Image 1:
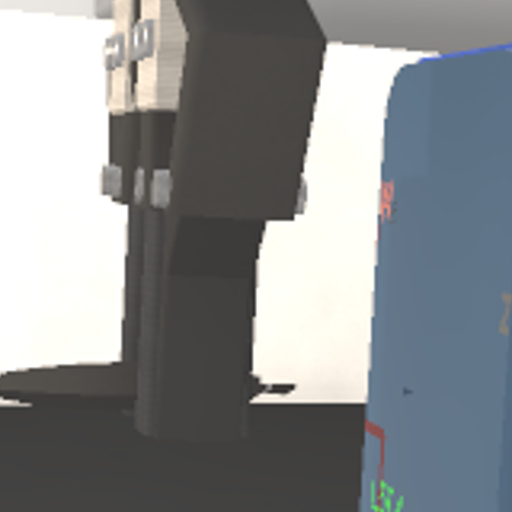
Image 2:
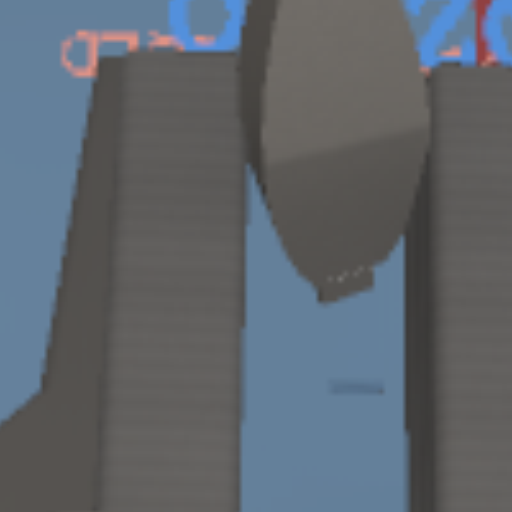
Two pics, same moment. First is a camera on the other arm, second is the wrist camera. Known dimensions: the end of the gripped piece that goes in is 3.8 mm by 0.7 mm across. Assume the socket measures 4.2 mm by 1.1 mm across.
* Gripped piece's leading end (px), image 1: (291, 389)
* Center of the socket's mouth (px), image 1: (407, 393)
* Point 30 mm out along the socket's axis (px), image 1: (202, 387)
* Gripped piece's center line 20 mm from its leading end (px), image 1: (152, 387)
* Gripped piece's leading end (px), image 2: (345, 293)
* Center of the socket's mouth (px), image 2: (357, 387)
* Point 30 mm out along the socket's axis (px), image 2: (406, 207)
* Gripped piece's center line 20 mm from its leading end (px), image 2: (336, 151)
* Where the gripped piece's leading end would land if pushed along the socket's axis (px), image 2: (322, 391)
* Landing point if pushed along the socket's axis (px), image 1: (413, 392)
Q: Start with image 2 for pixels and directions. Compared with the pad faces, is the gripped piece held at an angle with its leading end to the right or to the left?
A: Right
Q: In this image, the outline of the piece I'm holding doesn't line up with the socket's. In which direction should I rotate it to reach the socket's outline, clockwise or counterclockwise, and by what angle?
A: Clockwise, 20°.
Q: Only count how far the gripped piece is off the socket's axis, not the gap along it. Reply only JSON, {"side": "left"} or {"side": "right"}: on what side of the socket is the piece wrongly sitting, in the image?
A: {"side": "left"}
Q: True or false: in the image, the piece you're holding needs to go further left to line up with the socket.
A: False
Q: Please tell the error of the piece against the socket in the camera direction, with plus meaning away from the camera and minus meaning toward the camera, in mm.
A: -1.0 mm
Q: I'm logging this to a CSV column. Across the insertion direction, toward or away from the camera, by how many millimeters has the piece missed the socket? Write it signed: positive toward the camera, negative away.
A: 1.0
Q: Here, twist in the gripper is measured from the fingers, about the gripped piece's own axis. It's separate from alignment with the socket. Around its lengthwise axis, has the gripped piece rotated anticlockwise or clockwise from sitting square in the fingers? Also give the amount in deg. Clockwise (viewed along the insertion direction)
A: 20° anticlockwise
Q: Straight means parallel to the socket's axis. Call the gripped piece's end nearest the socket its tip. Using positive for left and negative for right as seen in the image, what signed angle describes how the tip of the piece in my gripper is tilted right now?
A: -7°
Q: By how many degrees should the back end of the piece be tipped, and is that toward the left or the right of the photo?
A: 7°, toward the right.
